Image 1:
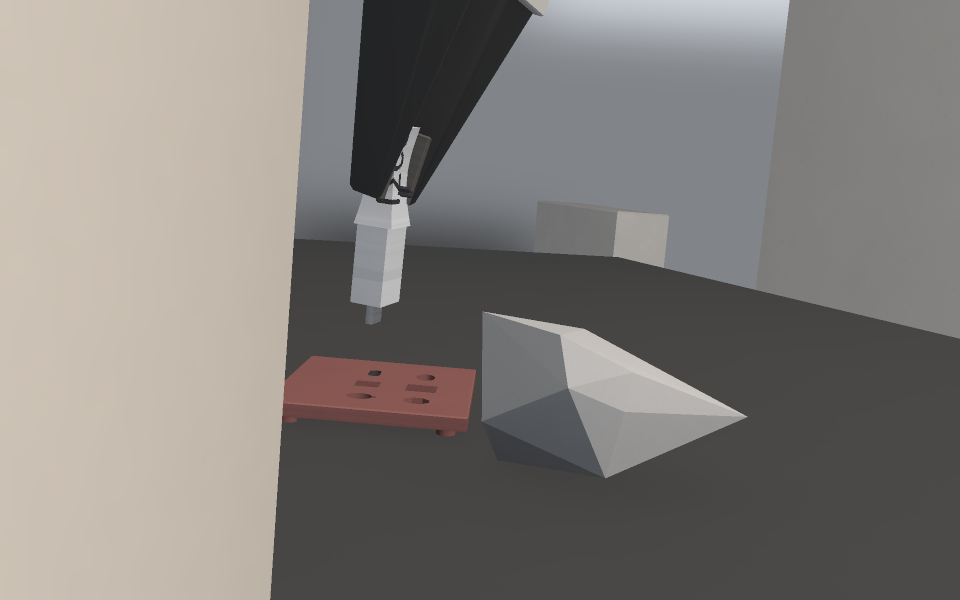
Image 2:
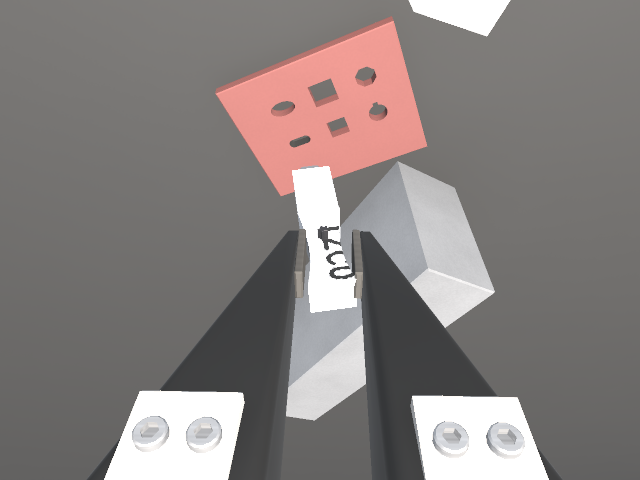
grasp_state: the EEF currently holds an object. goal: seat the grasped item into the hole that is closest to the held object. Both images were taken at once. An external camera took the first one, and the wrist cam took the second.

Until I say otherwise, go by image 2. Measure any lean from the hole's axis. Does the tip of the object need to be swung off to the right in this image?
Yes.
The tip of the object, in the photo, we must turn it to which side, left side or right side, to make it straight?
right
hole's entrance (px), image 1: [374, 373]
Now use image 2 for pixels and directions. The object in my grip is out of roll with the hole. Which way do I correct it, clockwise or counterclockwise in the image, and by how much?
Counterclockwise, by 19°.
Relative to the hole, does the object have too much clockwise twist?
Yes.
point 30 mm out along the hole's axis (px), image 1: [381, 271]
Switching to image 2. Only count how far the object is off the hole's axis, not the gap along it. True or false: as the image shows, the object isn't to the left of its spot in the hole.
True
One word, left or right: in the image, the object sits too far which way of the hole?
right
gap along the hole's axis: 15.5 mm
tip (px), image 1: [373, 322]
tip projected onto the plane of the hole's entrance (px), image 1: [369, 374]
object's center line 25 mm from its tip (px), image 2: [318, 216]
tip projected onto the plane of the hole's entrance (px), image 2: [307, 141]
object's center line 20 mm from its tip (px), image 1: [379, 254]
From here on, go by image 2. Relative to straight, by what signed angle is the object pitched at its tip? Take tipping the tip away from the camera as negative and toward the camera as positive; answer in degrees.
-3°
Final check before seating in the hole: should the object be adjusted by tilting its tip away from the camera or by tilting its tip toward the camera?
It should be adjusted by tilting its tip 3° toward the camera.
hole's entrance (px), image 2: [299, 141]
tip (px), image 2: [309, 168]
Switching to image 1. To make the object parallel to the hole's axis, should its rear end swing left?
yes
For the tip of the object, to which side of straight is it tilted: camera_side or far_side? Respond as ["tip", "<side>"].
["tip", "far_side"]
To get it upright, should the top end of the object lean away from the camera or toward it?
away
